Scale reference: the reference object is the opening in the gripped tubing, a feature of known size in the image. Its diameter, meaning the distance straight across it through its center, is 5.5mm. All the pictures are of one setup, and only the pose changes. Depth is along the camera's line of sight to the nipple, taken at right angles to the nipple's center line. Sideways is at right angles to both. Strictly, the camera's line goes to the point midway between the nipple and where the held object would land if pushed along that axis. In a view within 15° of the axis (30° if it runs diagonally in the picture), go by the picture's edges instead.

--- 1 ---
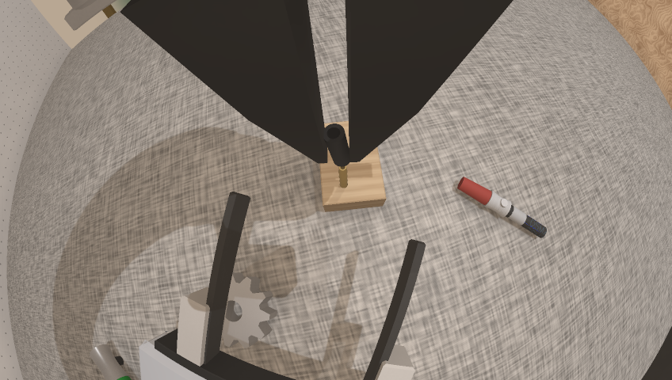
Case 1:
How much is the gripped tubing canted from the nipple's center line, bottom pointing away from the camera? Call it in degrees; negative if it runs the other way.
1
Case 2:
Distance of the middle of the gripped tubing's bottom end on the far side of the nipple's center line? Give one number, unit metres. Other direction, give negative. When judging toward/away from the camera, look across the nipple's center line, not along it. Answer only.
0.0000
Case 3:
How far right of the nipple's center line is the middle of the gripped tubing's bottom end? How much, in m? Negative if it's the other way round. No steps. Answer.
0.0000
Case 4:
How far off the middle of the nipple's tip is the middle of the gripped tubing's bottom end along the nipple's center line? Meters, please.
0.0104 m

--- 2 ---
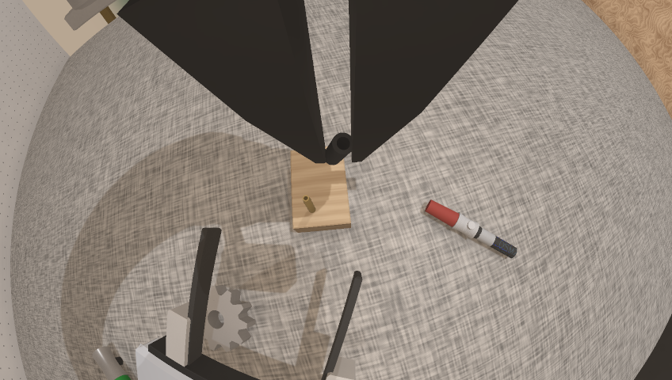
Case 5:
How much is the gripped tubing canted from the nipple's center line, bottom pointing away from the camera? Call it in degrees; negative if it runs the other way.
18
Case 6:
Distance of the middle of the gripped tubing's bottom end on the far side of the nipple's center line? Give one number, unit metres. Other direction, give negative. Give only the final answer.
0.0069
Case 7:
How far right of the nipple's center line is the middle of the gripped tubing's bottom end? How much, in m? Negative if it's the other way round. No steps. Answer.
0.0206
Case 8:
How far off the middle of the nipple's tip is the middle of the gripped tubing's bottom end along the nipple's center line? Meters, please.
0.0279 m

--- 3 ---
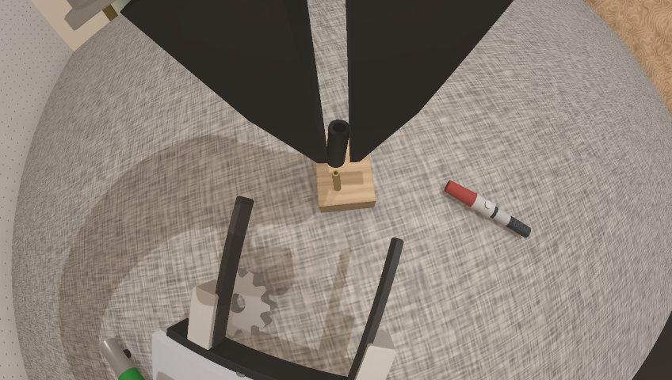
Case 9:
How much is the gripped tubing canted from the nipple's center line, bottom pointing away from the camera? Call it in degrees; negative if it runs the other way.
-6
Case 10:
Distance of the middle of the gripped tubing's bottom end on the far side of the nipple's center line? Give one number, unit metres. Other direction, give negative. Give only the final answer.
-0.0043
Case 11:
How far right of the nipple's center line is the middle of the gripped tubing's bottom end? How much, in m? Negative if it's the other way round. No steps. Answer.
0.0008
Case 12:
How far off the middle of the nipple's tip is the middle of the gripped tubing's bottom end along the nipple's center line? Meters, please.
0.0260 m

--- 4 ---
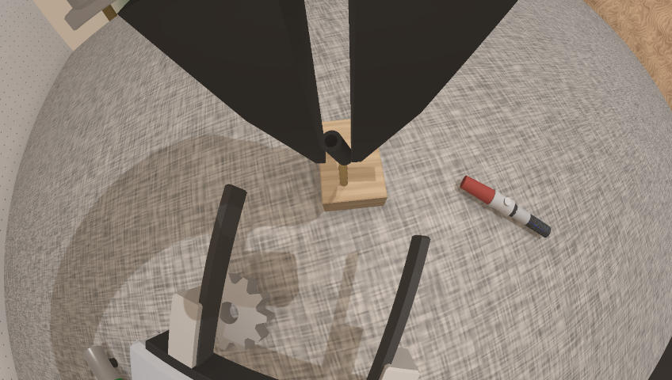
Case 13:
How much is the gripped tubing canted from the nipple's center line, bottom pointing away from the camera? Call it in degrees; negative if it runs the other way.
13
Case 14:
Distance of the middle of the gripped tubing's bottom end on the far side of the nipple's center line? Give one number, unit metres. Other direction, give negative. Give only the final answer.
0.0003
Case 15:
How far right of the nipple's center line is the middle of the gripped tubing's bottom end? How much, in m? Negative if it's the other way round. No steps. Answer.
0.0014
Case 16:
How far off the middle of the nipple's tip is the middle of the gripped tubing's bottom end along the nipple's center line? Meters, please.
0.0067 m

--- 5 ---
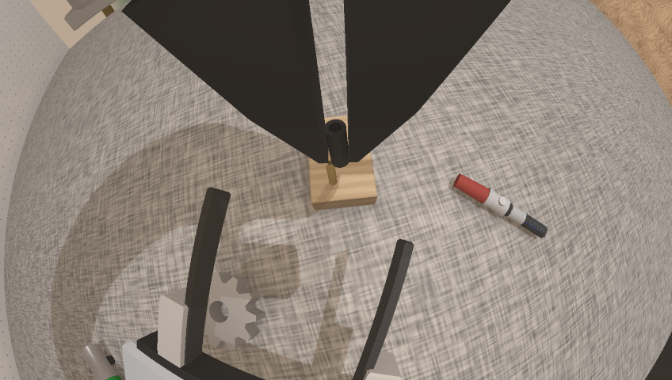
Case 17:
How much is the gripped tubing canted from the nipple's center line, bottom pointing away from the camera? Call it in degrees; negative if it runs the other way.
-7
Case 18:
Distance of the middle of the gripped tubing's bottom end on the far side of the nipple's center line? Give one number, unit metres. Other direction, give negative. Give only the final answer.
-0.0009
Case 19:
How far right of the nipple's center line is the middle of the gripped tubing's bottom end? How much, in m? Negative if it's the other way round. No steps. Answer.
0.0054
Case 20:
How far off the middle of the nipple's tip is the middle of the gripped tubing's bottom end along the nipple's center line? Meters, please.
0.0033 m

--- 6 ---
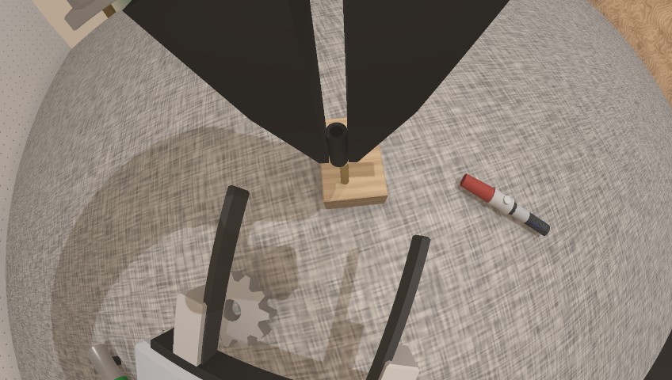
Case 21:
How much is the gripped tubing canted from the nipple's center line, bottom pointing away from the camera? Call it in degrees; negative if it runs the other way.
0
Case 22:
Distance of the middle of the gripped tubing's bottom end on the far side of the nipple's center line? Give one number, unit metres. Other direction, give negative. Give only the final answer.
-0.0013
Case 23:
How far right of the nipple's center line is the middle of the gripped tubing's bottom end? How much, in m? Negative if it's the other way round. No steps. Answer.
-0.0024
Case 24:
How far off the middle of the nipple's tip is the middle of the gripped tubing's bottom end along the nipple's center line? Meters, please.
0.0070 m

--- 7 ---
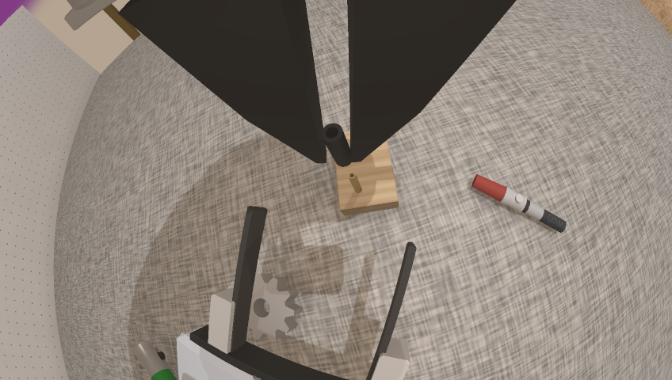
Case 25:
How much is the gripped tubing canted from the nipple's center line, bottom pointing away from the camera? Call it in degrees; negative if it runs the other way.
0
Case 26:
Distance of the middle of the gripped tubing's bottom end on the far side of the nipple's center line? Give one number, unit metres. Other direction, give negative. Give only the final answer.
-0.0001
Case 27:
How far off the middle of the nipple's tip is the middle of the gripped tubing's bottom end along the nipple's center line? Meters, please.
0.0232 m
